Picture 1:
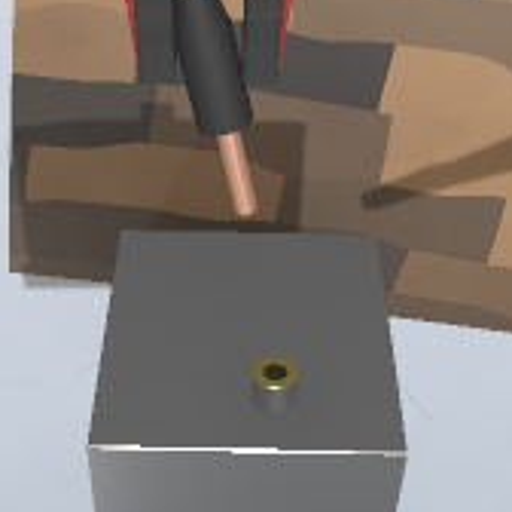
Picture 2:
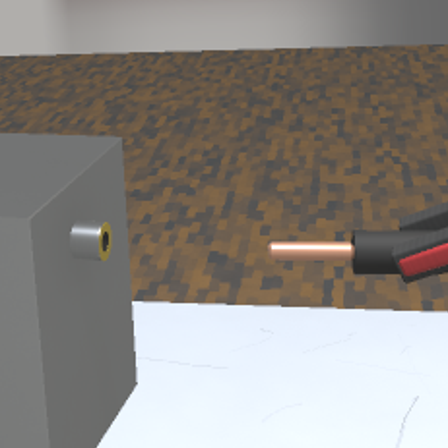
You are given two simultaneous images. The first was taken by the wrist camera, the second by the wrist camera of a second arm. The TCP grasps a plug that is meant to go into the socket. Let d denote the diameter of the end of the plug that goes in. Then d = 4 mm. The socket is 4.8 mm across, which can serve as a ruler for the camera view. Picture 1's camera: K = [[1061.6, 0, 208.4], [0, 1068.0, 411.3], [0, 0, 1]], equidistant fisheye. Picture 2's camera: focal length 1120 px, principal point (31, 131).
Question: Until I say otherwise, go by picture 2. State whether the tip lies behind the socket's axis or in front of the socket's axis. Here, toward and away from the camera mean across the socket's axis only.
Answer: behind

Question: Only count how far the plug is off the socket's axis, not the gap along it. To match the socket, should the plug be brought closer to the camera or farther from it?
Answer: Closer
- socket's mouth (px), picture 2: (105, 241)
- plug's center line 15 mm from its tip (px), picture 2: (339, 251)
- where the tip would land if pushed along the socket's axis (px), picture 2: (114, 239)
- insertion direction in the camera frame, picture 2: [-0.92, -0.03, 0.39]

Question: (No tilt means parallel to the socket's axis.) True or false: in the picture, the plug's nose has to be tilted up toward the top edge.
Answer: True

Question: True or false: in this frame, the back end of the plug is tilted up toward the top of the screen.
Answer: True
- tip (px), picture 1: (246, 211)
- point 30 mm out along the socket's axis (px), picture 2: (235, 251)
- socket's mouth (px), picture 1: (275, 372)
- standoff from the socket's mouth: 36 mm
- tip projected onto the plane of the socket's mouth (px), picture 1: (242, 364)

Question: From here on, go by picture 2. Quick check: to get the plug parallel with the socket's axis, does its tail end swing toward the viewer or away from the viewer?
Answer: toward
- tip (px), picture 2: (268, 251)
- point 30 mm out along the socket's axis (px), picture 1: (282, 246)

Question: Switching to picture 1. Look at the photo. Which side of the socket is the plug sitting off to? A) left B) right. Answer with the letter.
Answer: A

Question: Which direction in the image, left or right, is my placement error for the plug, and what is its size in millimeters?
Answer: Left, 6 mm

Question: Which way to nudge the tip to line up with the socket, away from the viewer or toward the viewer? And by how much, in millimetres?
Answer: toward, 2 mm

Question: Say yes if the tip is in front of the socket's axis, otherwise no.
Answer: no
